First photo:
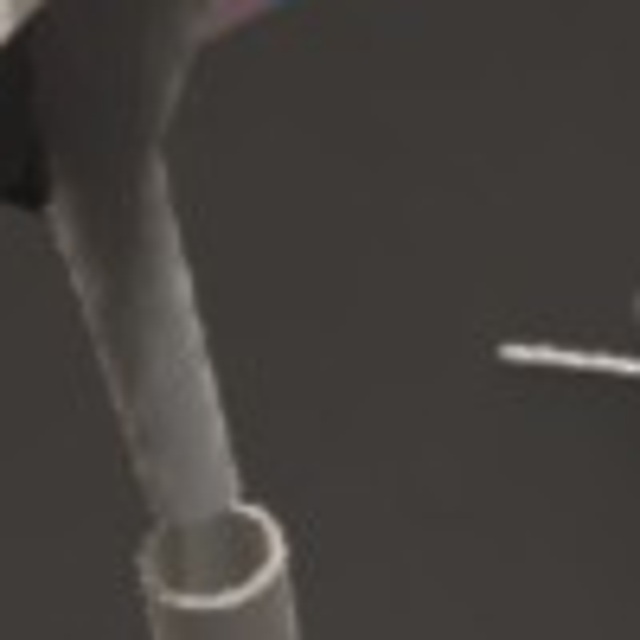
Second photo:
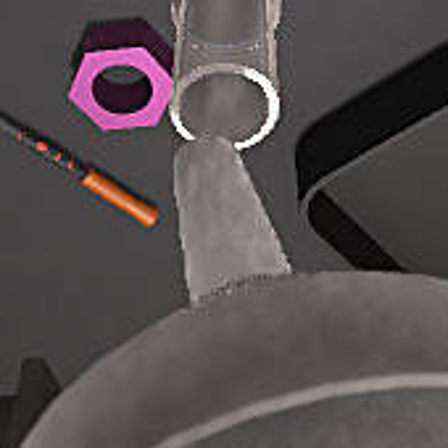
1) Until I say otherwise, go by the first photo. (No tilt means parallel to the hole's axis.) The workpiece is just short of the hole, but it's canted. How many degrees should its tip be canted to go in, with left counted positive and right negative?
+5°

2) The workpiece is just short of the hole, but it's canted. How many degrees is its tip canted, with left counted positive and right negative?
-5°

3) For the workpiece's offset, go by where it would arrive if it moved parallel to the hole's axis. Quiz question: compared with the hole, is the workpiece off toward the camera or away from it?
Toward it

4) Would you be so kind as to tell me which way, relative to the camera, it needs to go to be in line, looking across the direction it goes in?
Away from the camera

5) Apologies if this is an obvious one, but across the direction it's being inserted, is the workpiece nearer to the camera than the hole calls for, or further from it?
nearer

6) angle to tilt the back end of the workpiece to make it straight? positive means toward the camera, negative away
+16°

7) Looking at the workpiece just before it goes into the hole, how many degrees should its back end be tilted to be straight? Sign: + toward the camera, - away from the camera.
+16°
